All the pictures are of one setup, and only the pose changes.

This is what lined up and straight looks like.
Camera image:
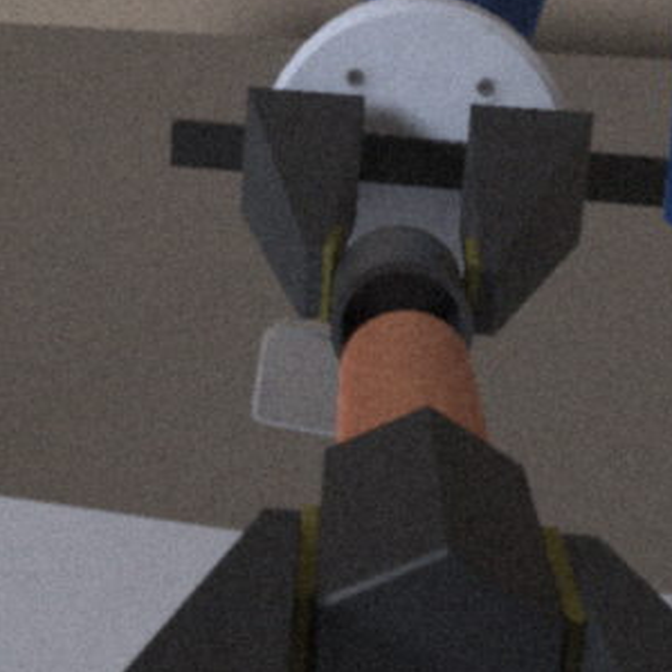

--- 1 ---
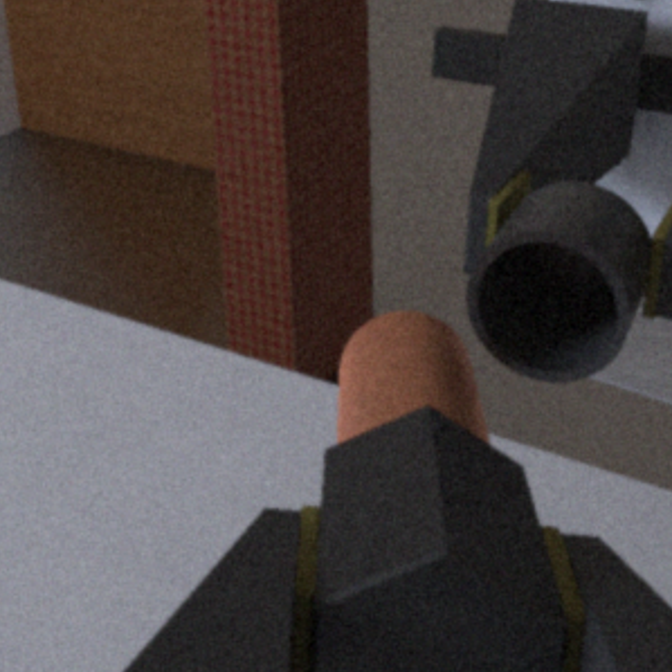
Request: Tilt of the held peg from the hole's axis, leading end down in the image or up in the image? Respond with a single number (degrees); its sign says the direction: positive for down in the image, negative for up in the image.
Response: 6

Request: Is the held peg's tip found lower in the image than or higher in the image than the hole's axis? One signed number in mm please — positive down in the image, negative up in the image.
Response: 12.5
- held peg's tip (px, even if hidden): [405, 368]
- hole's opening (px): [545, 307]

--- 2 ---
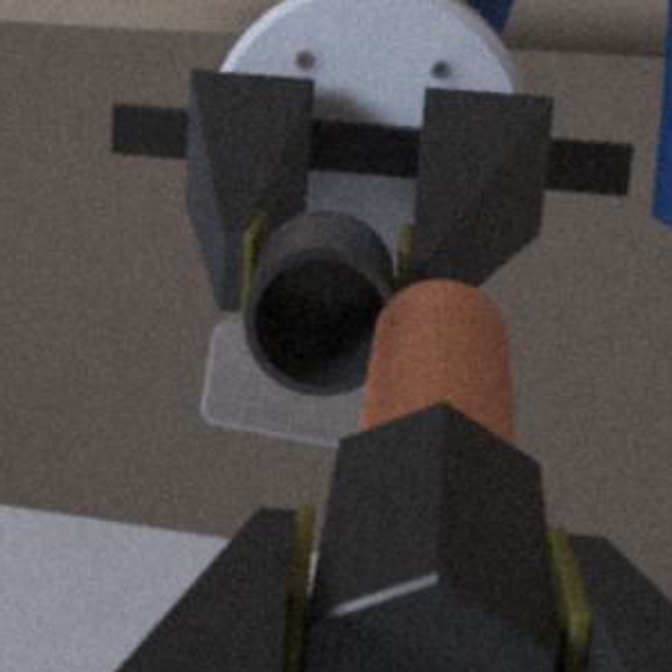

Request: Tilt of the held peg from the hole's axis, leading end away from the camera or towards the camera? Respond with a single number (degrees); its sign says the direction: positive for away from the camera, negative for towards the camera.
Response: -5

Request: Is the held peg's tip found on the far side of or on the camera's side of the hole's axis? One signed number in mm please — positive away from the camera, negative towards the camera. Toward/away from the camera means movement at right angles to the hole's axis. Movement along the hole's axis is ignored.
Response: 2.2
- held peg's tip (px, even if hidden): [441, 335]
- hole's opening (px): [320, 323]

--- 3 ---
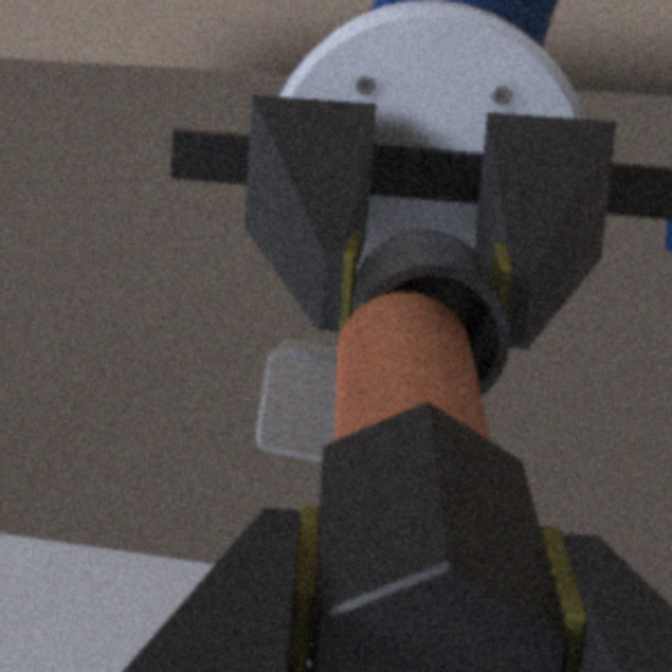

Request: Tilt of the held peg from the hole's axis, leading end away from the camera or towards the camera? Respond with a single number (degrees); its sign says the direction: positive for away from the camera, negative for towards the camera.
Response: -5

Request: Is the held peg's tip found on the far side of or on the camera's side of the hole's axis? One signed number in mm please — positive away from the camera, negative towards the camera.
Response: 0.2
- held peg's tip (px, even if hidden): [402, 349]
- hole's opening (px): [431, 340]

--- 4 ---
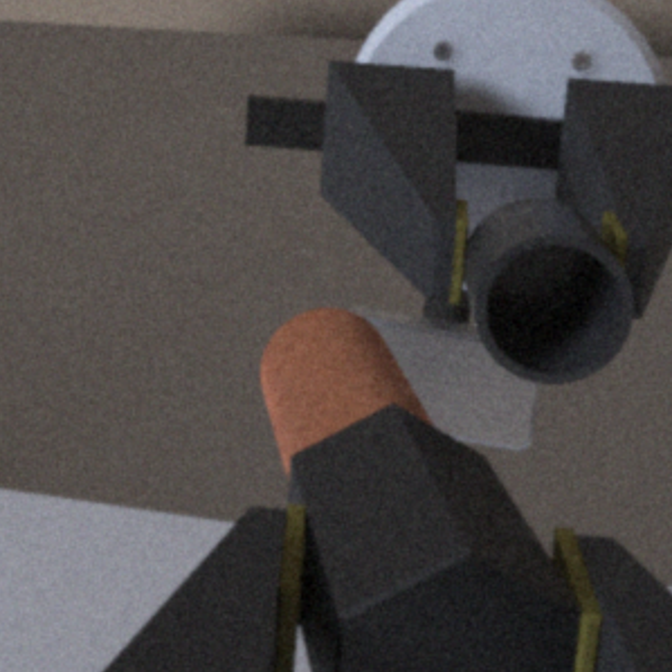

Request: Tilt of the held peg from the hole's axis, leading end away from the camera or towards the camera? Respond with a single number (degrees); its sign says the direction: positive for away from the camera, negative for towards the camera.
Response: -3

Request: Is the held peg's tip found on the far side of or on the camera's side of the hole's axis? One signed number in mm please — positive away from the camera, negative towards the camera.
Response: 1.8
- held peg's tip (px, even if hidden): [323, 365]
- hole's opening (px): [554, 310]

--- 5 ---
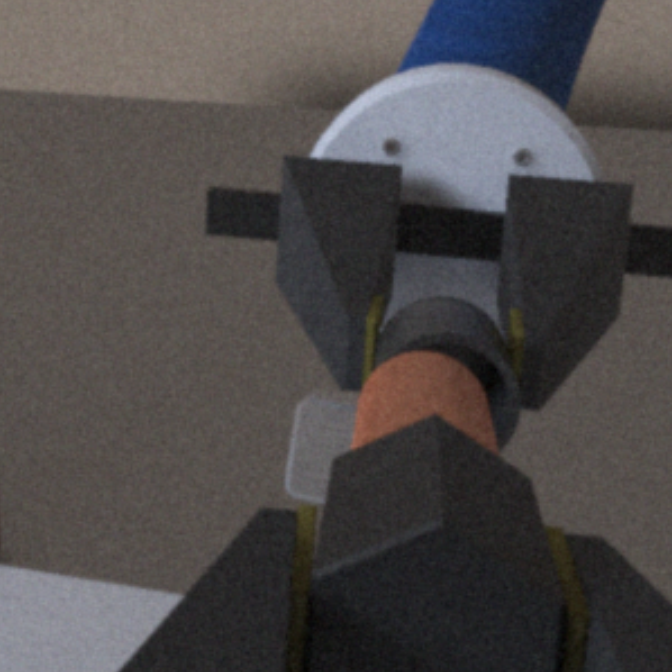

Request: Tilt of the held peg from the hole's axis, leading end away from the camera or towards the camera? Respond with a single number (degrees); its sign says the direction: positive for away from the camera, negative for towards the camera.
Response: 4

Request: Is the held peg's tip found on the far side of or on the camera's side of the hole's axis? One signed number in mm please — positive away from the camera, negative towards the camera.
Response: -3.5
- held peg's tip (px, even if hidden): [422, 411]
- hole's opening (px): [447, 403]
